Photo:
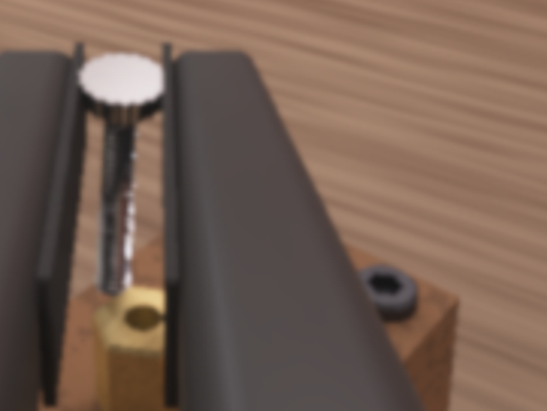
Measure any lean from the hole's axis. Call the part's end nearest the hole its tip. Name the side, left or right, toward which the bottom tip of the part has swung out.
left
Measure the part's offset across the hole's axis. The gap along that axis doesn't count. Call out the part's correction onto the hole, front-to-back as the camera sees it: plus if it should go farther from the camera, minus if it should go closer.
-3.9 mm
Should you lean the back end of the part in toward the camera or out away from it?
away
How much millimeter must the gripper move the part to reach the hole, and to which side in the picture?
2.7 mm to the right
